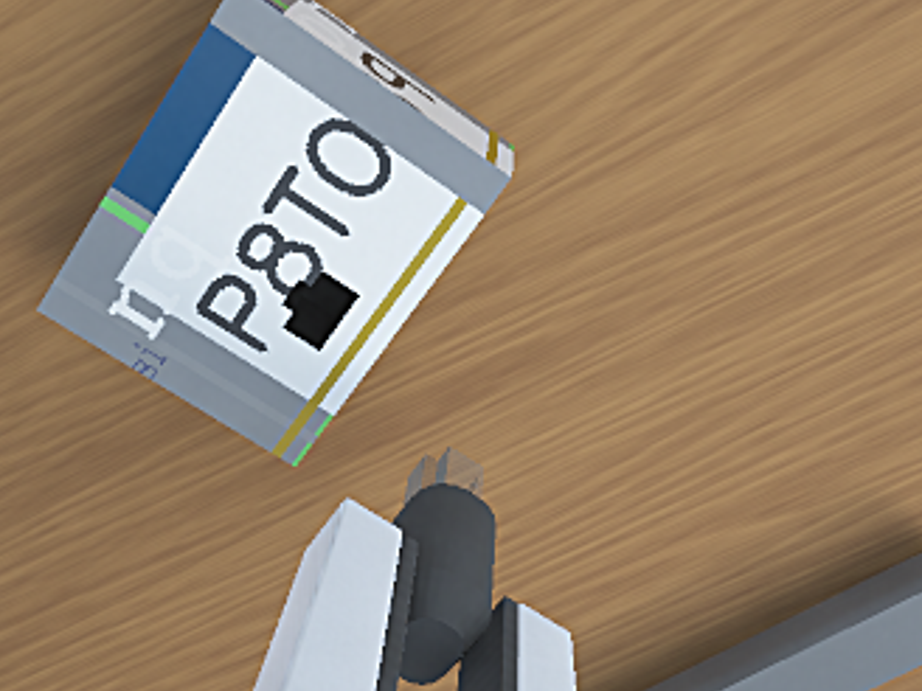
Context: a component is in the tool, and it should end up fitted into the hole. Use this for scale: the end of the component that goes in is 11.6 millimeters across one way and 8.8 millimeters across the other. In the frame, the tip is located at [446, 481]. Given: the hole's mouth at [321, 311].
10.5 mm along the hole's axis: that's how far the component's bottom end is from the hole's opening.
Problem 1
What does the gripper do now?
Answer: Shift the component 25.6 mm to the left and 18.8 mm toward the viewer. Then guide it straight in.
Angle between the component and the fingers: 1°
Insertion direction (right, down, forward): [0.01, -0.44, 0.90]
